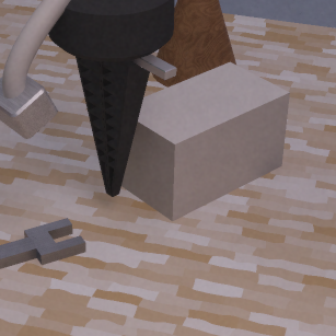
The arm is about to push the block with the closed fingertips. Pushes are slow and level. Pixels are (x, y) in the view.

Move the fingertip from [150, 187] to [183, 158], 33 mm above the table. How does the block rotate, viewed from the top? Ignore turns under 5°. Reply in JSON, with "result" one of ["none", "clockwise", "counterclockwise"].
{"result": "none"}
